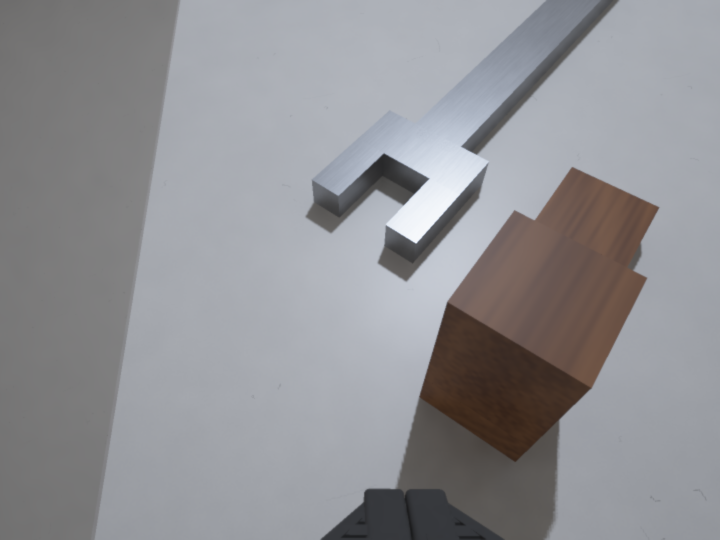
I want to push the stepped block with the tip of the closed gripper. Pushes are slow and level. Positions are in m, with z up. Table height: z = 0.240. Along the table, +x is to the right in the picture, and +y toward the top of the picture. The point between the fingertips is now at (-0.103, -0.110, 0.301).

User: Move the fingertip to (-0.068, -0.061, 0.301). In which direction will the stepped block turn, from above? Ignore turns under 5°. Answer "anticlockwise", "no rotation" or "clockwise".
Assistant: no rotation

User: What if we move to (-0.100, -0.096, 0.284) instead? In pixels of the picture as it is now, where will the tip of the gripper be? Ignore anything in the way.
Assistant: (409, 474)
